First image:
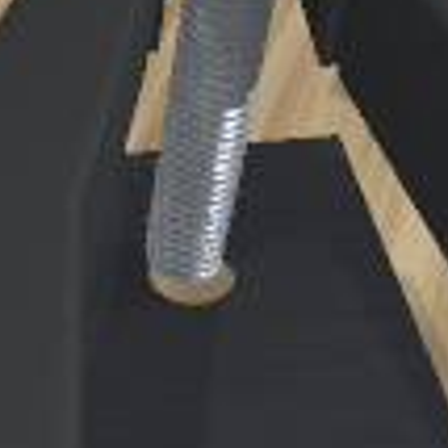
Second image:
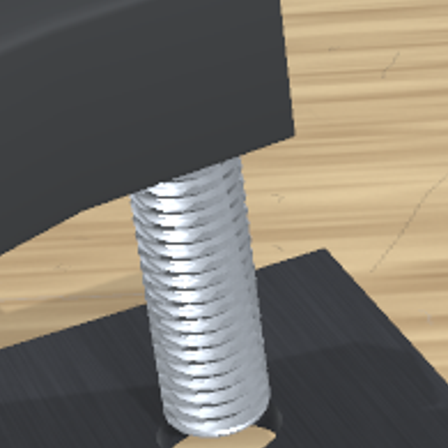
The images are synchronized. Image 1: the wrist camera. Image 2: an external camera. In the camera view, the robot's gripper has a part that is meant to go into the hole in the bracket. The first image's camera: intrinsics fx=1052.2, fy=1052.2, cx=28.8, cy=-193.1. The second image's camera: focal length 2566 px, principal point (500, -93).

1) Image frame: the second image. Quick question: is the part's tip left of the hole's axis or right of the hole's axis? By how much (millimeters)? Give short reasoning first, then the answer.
Tip at (216, 403), hole at (219, 427)
Gap along the axis ≈ 2.0 mm
Pushed straight in, it lands at (219, 421)
Its miss has a component of 1.0 px right
Scale that way ≈ 11.13 px/mm
Offset = 1.0 / 11.13 = 0.1 mm
Final answer: Right, 0.1 mm

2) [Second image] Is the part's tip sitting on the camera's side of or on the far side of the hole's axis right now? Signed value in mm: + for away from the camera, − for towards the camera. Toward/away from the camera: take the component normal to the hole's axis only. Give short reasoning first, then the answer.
The second image: tip at (216, 403), hole at (219, 427)
The first image: tip at (183, 253), hole at (191, 265)
Let g be the gap along the axis, d the offset away from the second image's camera, and s the offset to the right in the second image
s ≈ 0.1 mm
In the second image it looks 2.2 mm out along the axis: 0.84 g + 0.54 d = 2.2
In the first image it looks -0.9 mm across the axis (right is positive): -0.99 d + 0.14 s = -0.9
Solving: g = 2.0 mm, d = 0.9 mm
Final answer: +0.9

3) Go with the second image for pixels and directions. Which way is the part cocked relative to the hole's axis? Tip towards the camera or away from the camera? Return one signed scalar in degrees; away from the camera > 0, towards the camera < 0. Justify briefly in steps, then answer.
If it were straight, the part would be seen about 58° from end-on
It's seen about 49° from end-on
Its tail end leans 58 - 49 = 9° towards the camera, so its tip points away from the camera
Final answer: +9
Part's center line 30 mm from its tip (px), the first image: (216, 68)
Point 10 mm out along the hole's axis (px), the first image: (188, 207)
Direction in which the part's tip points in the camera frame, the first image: [-0.06, 0.89, 0.45]
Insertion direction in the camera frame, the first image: [0.10, 0.90, 0.42]
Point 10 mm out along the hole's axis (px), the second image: (205, 332)
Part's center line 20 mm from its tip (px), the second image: (192, 227)
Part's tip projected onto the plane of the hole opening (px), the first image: (183, 264)
